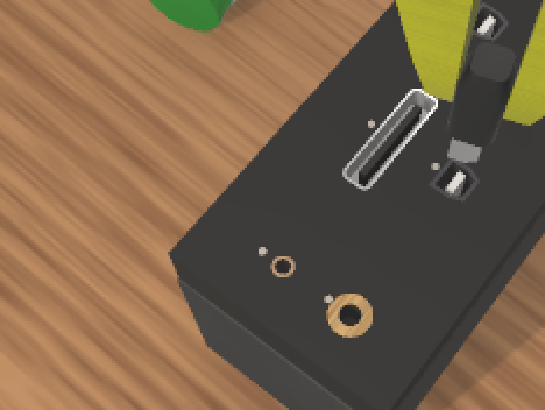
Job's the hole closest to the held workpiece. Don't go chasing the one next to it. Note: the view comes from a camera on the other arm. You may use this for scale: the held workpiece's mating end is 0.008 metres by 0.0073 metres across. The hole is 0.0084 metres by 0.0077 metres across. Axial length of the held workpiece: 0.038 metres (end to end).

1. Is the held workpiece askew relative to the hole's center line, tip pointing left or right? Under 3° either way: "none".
none
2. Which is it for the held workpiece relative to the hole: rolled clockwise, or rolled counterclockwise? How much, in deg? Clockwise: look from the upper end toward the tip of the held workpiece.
18° counterclockwise
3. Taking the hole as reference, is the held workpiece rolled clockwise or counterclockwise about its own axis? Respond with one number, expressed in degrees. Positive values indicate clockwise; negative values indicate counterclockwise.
-18
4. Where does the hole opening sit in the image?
[456, 180]
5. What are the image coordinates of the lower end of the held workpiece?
[465, 148]
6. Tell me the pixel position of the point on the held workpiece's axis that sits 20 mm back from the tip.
[479, 105]
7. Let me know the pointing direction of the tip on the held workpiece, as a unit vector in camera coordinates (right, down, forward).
[-0.02, 0.38, 0.92]
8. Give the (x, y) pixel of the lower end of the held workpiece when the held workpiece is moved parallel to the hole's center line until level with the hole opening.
[456, 180]
